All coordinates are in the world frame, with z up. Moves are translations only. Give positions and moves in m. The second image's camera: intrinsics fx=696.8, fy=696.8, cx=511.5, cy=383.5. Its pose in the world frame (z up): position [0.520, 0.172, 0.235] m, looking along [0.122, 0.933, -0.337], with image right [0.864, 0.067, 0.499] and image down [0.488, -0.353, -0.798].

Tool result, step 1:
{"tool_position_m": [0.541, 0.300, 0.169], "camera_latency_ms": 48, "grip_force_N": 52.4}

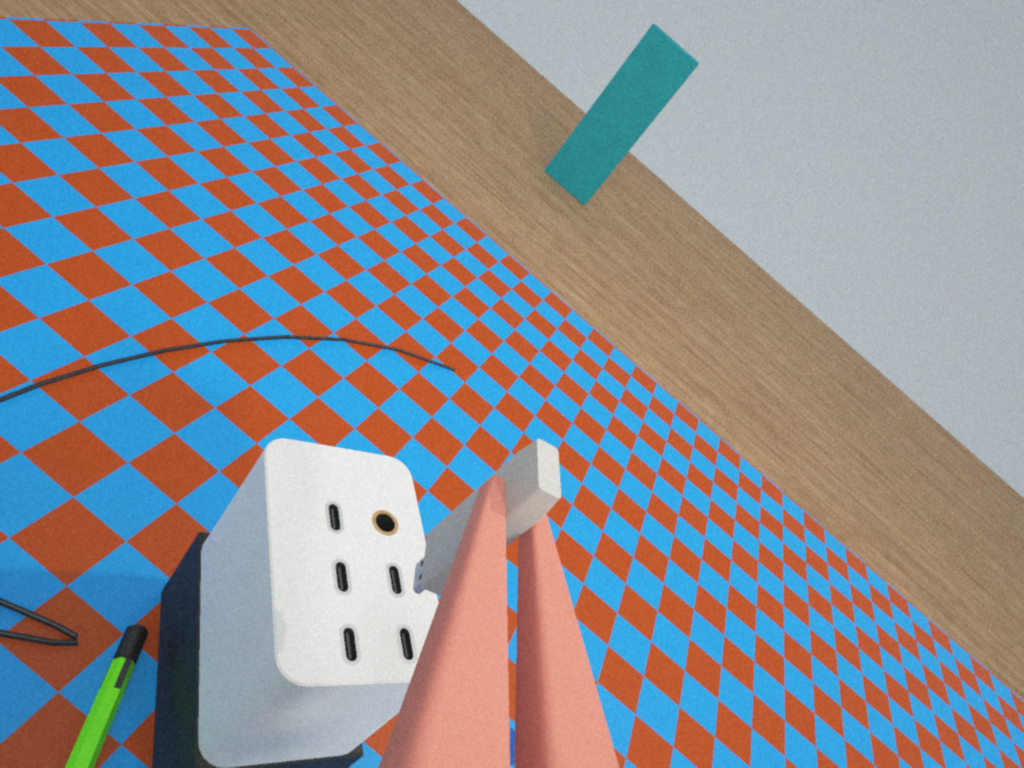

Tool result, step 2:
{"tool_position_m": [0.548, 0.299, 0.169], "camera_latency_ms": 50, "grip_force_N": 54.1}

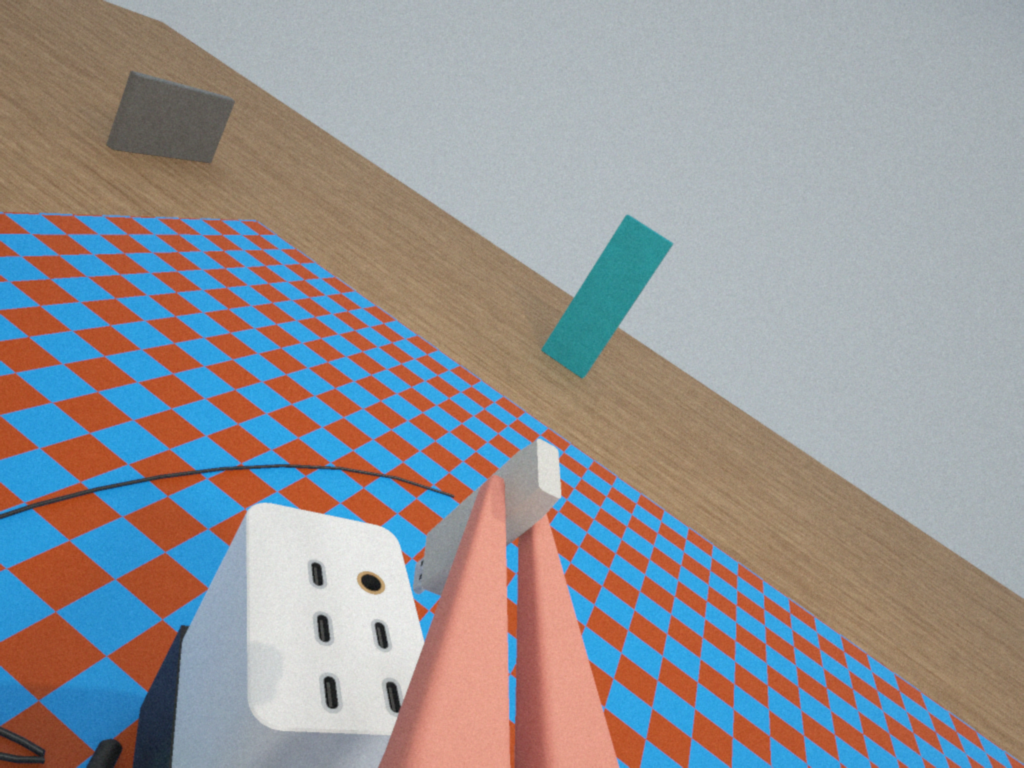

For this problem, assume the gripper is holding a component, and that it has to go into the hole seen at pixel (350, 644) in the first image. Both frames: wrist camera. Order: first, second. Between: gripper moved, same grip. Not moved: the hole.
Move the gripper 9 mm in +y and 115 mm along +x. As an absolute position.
[0.663, 0.308, 0.169]
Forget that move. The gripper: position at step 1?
[0.541, 0.300, 0.169]
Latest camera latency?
50 ms
